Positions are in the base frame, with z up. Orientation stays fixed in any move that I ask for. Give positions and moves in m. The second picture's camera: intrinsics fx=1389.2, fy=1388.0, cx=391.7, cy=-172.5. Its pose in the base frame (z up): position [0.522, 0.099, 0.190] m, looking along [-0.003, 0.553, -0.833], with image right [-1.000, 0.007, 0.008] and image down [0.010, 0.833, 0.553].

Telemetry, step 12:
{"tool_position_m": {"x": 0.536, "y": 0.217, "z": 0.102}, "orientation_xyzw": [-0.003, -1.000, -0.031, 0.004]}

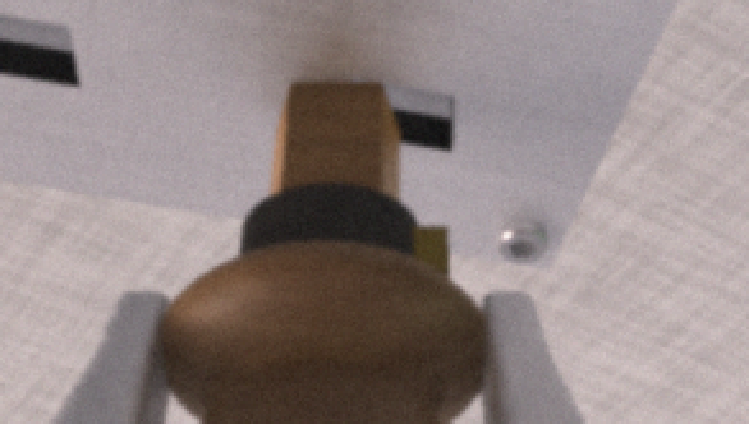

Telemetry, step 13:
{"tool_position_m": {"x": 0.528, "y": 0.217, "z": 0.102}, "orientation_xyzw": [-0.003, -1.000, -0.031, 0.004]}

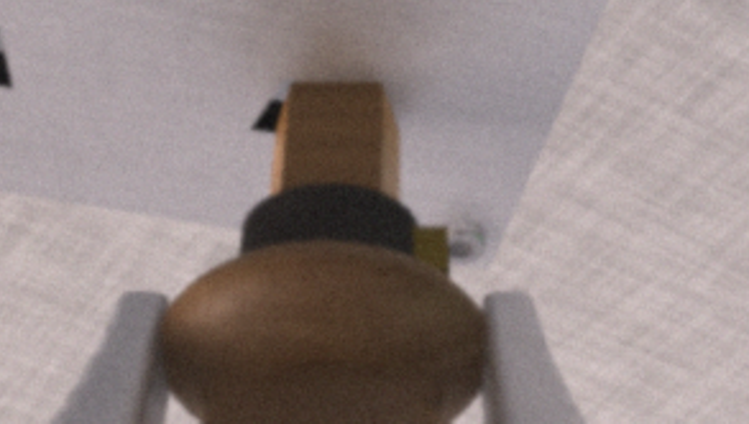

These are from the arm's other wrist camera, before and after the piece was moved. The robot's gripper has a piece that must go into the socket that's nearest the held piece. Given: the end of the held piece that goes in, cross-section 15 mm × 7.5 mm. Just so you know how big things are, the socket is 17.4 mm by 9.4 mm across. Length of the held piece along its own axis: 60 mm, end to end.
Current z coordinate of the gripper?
0.102 m
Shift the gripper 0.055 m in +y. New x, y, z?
{"x": 0.528, "y": 0.272, "z": 0.102}
